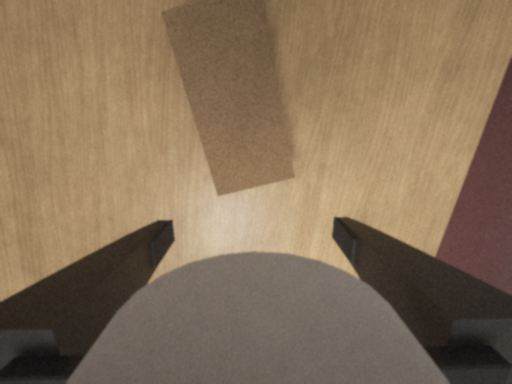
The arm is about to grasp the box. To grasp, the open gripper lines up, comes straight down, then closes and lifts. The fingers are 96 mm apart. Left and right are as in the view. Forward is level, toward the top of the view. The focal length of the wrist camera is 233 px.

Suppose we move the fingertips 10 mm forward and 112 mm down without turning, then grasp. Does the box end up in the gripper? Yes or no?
Yes

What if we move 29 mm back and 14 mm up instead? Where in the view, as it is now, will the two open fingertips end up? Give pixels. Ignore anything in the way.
(171, 286) and (335, 283)

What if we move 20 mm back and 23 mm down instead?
(187, 241) and (319, 239)
